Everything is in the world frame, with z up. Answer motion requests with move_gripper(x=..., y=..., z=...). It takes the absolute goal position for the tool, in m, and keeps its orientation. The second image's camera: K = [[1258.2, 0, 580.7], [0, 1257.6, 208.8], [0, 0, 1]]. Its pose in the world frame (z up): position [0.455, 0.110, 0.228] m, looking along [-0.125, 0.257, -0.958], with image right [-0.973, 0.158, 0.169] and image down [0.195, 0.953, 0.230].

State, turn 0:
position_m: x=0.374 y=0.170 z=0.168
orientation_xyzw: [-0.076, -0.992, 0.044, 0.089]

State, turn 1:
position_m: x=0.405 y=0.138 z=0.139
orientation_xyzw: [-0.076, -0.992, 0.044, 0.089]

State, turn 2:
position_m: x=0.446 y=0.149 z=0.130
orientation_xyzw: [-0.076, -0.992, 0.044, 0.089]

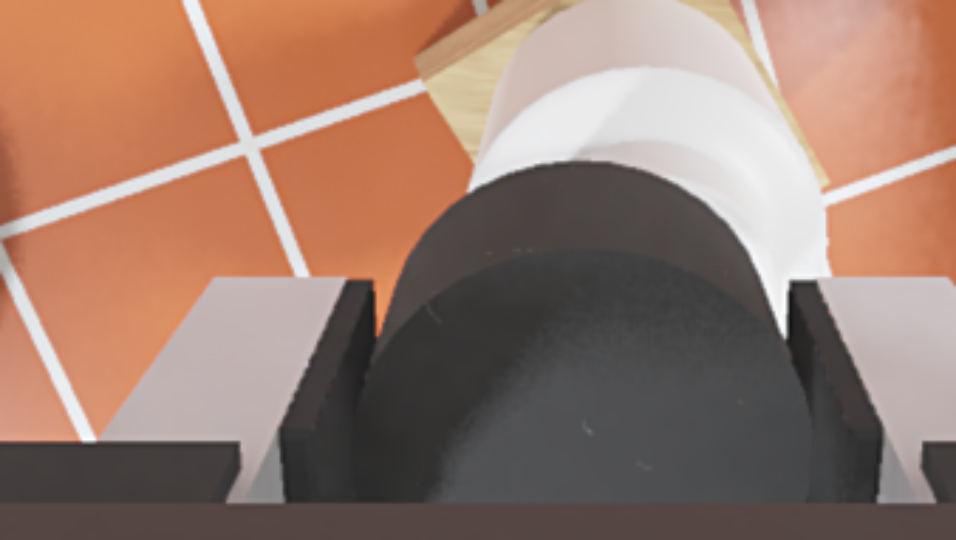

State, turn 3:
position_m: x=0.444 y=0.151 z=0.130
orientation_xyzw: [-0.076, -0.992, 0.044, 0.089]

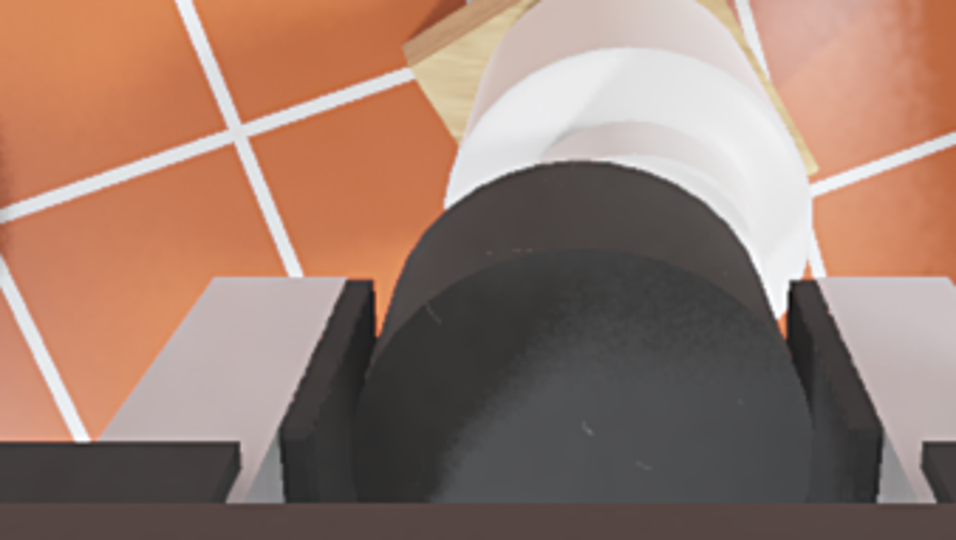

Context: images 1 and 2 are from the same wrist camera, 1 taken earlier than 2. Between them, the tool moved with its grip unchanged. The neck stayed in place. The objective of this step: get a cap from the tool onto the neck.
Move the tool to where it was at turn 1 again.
move_gripper(x=0.405, y=0.138, z=0.139)
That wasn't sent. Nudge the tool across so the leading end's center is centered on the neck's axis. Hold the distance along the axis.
move_gripper(x=0.439, y=0.156, z=0.131)
